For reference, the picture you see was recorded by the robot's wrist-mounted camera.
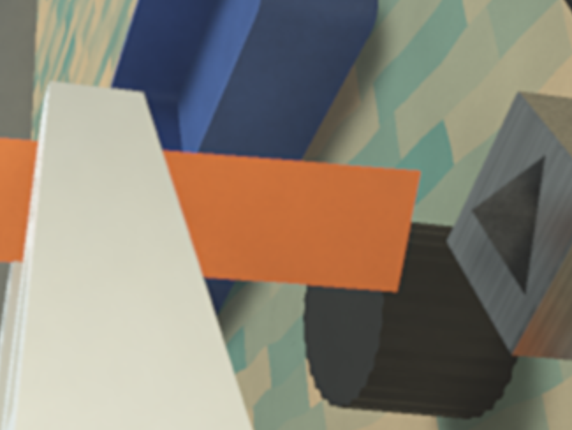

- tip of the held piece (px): (397, 218)
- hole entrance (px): (512, 220)
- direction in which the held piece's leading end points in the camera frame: [1.00, 0.08, 0.02]
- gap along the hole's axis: 0.0137 m
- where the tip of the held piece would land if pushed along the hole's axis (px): (487, 228)
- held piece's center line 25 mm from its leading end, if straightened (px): (226, 199)
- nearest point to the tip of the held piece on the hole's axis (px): (418, 209)

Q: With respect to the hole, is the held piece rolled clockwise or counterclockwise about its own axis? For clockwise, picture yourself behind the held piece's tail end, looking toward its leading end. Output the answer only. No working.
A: clockwise

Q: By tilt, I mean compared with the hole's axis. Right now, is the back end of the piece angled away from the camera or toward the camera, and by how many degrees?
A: Away from the camera, 6 degrees

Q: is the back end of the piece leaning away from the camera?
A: yes

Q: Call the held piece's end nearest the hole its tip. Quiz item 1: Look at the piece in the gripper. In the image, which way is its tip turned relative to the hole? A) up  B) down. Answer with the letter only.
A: A

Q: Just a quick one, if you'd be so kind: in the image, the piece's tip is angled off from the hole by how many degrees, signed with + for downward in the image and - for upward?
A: -2°

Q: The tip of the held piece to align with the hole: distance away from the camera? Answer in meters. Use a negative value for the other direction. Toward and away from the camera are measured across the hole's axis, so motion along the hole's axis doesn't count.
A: -0.0061
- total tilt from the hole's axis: 6°
